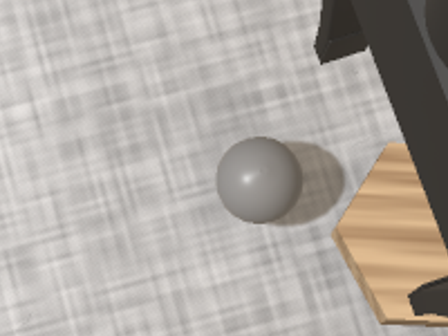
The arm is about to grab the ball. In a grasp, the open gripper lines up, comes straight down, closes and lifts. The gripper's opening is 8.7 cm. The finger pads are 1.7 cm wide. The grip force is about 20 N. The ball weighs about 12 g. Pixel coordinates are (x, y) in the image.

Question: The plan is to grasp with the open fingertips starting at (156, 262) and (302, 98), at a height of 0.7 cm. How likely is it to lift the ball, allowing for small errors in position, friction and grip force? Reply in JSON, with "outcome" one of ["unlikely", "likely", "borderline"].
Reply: {"outcome": "likely"}
